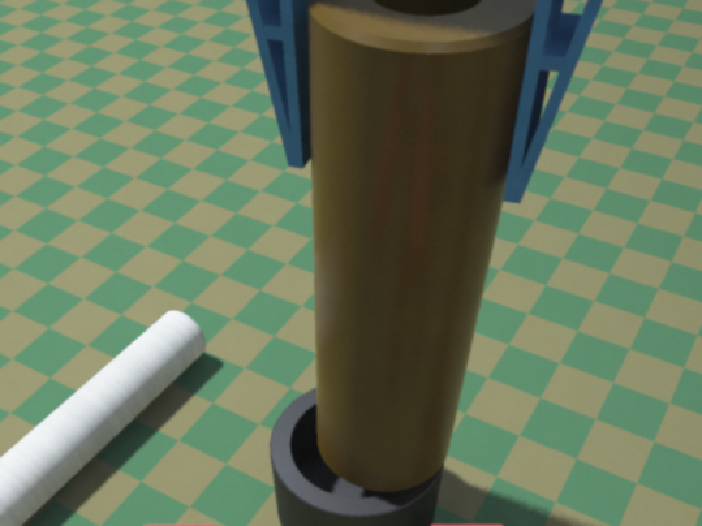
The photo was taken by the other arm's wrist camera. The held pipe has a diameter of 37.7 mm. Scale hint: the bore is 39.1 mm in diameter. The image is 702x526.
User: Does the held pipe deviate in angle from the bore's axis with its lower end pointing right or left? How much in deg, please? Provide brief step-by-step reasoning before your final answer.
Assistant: Lower end at (383,436)
50 mm back along its center line: (396,301)
If it were straight, that would be at (393,299)
The difference has a component of 3.0 px right
At about 4.36 px/mm, that's 3.0 / 4.36 = 0.7 mm
Its top leans asin(0.7 / 50) = 1° that way, so its lower end points left
=> Left, 1 deg
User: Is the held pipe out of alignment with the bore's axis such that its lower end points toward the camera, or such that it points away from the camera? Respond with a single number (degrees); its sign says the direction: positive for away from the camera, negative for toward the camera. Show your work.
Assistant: If it were straight, the held pipe would be seen about 39° from end-on
It's seen about 39° from end-on
Its top leans 39 - 39 = 0°
=> 0
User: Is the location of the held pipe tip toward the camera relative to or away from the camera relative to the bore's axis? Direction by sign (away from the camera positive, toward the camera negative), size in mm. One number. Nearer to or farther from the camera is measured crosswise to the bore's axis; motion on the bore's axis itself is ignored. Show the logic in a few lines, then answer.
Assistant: Lower end at (383,436), bore at (357,442)
Gap along the axis ≈ 1.8 mm
Pushed straight in, it lands at (382,440)
Its miss has a component of 2.7 px away from the camera
Scale that way ≈ 2.7 px/mm
Offset = 2.7 / 2.7 = 1.0 mm
=> 1.0
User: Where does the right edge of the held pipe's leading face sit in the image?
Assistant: (449,440)
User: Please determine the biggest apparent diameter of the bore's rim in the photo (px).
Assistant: 135 px
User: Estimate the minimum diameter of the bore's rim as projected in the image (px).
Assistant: 105 px
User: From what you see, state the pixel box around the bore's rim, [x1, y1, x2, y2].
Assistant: [289, 392, 425, 498]
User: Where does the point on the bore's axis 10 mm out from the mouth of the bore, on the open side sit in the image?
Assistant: (358,419)
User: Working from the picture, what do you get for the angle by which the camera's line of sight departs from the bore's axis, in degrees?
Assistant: 39 deg
